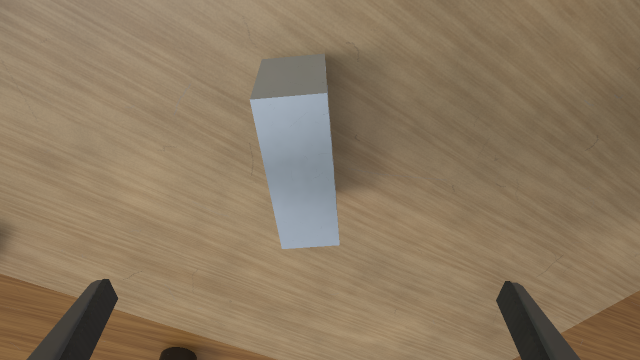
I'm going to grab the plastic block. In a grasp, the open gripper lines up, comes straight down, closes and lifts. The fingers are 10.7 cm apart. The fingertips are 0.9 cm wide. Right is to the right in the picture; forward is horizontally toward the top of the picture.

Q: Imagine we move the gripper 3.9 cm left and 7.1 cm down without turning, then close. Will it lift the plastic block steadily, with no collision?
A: Yes.
